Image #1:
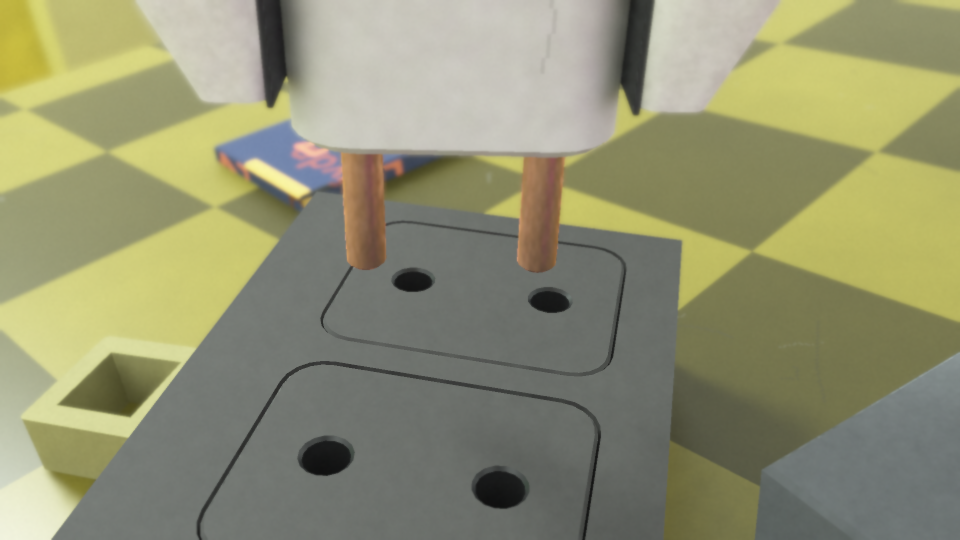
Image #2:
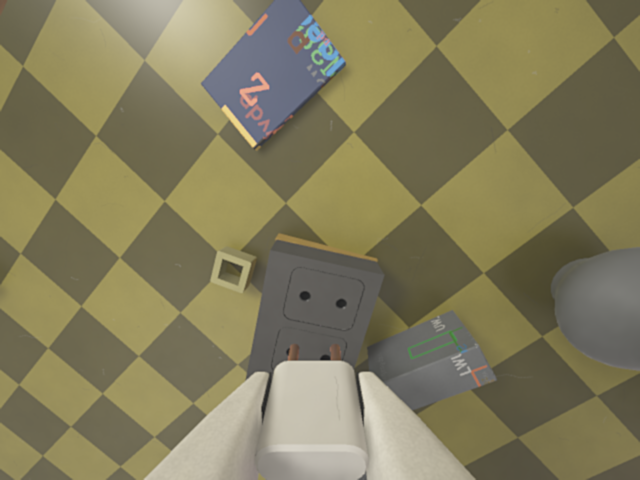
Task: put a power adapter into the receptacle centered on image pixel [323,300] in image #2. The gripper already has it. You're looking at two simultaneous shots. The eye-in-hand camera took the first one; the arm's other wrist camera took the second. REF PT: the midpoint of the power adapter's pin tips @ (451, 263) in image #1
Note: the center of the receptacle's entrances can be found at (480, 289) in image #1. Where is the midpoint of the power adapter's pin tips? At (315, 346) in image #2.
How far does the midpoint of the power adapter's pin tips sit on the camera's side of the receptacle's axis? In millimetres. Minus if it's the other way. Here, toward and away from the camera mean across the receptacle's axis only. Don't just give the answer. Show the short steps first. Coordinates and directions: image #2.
Image #2: tip at (315, 346), receptacle at (323, 300)
Image #1: tip at (451, 263), receptacle at (480, 289)
Let g be the gap along the axis, d the offset away from image #2's camera, and s the offset to the right in image #2
s ≈ -3.9 mm
In image #2 it looks 21.4 mm out along the axis: 0.48 g + 0.88 d + 0.03 s = 21.4
In image #1 it looks 2.8 mm out along the axis: 0.82 g - 0.57 d + 0.02 s = 2.8
Solving: g = 14.9 mm, d = 16.3 mm
=> -16.3
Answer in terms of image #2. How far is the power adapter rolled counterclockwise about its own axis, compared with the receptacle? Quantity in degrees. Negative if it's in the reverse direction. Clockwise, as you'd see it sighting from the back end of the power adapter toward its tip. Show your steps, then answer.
Across its tip, its midline runs from (290, 346) to (339, 346)
Matched to the receptacle, that would run from (290, 342) to (338, 351)
So it's rolled about 13° counterclockwise
=> 13
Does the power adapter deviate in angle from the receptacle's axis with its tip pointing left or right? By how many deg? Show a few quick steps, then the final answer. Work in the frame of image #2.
Tip at (315, 346)
50 mm back along its center line: (311, 462)
If it were straight, that would be at (311, 462)
The difference has a component of 0.0 px left
At about 3.47 px/mm, that's 0.0 / 3.47 = 0.0 mm
Its back end leans asin(0.0 / 50) = 0° that way
=> 0 degrees
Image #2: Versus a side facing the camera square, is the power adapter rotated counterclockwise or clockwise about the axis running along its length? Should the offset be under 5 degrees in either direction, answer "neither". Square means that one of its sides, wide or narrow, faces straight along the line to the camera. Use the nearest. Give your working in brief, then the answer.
Across its tip, its midline runs from (290, 346) to (339, 346)
Square to the camera, that would run from (290, 346) to (339, 347)
So it's rolled about 2° counterclockwise
=> neither
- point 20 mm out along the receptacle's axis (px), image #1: (485, 156)
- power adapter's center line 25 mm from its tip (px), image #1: (455, 47)
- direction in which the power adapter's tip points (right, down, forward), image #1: [-0.03, 0.83, 0.55]
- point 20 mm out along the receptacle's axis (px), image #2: (323, 322)
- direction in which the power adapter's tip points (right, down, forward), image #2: [0.00, -0.27, 0.96]
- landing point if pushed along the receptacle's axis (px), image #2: (315, 328)
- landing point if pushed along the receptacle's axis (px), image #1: (450, 366)
